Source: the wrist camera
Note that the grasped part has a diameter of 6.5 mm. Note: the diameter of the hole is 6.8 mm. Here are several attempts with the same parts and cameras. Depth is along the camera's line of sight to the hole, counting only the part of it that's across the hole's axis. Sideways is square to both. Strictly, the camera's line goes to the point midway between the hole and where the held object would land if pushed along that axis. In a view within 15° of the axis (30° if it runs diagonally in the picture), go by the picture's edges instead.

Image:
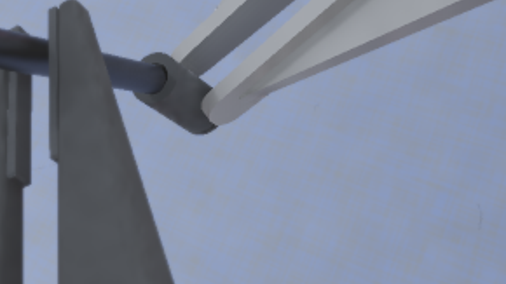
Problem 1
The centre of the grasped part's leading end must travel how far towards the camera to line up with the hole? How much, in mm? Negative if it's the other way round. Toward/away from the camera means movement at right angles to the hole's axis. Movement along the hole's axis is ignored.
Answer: -1
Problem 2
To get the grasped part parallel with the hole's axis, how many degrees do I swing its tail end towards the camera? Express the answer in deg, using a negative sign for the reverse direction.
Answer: -13
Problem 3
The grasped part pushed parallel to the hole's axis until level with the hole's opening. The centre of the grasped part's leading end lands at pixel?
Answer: (155, 82)

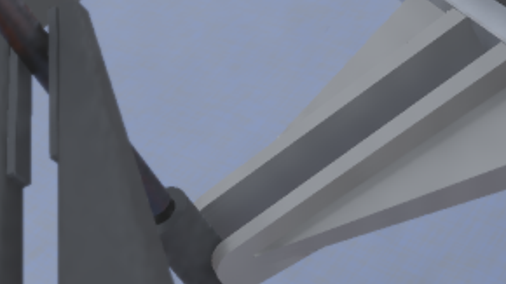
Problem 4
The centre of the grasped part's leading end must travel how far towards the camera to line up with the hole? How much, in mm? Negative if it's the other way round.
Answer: -3
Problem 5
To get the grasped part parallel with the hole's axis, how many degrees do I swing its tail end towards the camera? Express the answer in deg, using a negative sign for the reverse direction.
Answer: -1
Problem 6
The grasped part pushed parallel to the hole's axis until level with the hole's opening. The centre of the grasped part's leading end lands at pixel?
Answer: (168, 218)

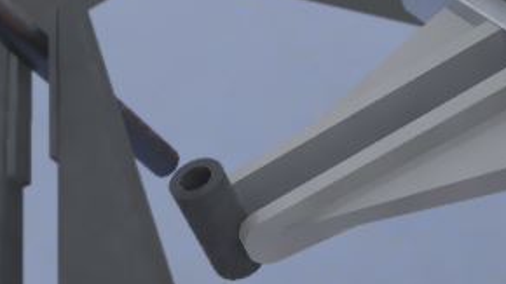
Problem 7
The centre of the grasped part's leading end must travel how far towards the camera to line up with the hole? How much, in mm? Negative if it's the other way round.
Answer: 0
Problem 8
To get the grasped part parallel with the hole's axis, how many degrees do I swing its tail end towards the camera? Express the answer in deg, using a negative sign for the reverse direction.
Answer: -15
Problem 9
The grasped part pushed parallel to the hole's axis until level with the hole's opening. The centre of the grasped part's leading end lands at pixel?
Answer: (179, 187)

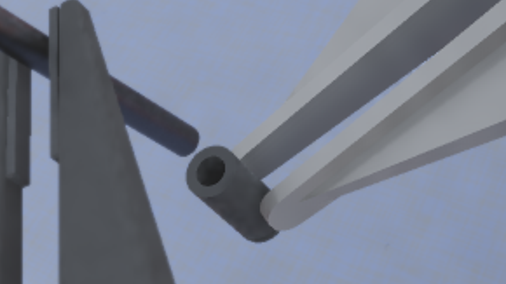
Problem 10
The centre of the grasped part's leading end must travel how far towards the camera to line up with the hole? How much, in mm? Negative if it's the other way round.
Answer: -1
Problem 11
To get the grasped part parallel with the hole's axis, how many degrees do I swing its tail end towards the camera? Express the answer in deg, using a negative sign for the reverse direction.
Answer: 0
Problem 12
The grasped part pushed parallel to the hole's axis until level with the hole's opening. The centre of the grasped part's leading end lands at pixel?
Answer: (216, 169)

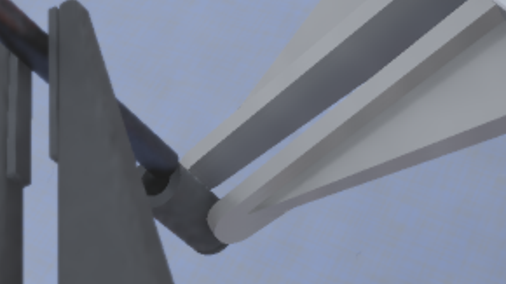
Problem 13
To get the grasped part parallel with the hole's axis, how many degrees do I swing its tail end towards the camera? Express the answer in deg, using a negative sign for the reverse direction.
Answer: 0
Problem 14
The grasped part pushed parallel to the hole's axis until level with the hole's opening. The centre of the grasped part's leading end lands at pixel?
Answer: (165, 164)
